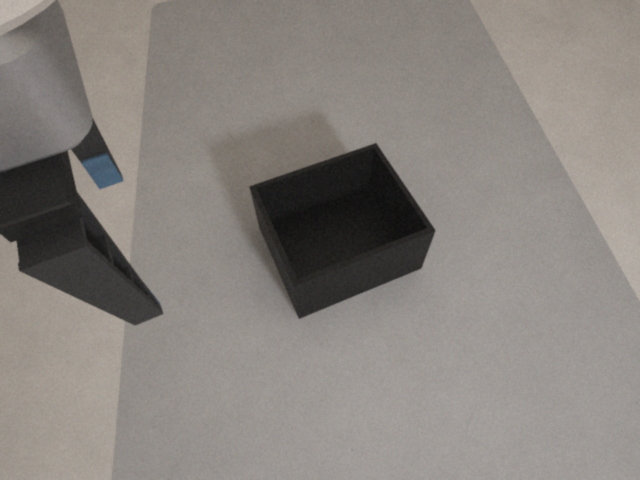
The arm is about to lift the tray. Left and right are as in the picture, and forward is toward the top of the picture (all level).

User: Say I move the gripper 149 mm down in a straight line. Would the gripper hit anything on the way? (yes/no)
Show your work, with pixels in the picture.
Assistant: Path of the gripper's tip: (127, 242) to (211, 355)
Height above the table: 156 mm to 6 mm
Nothing is in the way.
Answer: no
